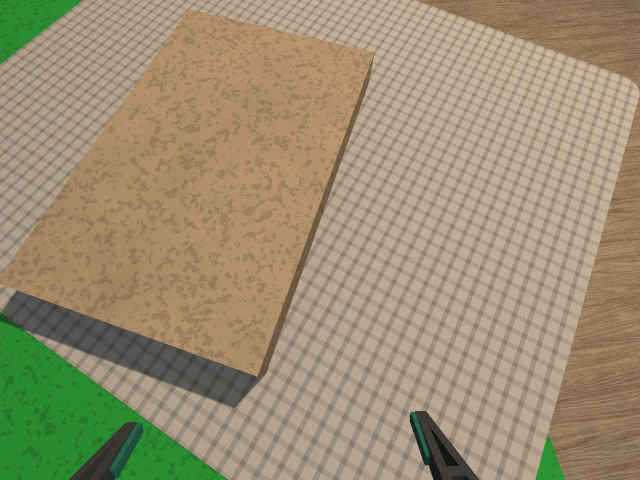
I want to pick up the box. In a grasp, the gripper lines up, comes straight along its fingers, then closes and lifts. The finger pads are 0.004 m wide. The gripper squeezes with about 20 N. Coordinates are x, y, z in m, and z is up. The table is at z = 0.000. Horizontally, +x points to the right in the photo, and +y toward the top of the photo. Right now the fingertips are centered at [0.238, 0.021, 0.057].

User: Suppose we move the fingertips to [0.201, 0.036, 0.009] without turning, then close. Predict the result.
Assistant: It slips out as the fingers close.

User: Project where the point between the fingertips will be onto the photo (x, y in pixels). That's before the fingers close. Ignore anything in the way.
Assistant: [217, 369]

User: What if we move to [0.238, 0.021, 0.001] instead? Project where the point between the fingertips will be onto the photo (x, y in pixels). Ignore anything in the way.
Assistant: [290, 400]

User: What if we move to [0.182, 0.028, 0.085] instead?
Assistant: [56, 410]
